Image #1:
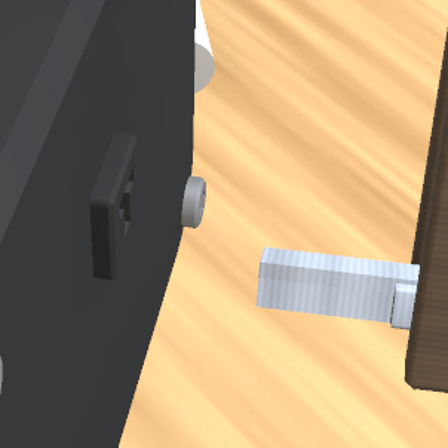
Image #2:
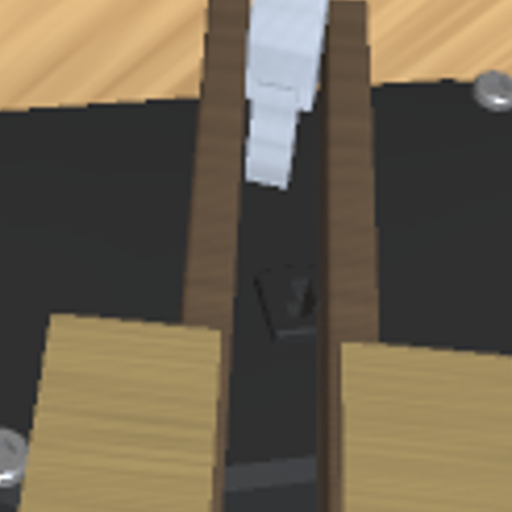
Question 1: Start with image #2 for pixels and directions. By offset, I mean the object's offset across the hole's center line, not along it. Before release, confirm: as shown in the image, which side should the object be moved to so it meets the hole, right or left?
Right

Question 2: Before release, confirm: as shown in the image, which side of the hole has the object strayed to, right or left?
Left

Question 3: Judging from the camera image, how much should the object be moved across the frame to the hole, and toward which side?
7.2 mm toward the right

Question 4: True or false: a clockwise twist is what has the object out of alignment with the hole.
True

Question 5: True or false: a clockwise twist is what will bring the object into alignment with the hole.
False

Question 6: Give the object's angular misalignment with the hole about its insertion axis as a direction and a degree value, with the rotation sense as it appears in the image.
clockwise 26 deg

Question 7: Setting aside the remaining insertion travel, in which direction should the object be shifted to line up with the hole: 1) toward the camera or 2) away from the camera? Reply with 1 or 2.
1

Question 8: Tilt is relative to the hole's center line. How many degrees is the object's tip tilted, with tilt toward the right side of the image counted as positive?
3°

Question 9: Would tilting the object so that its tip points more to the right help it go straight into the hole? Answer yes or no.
no
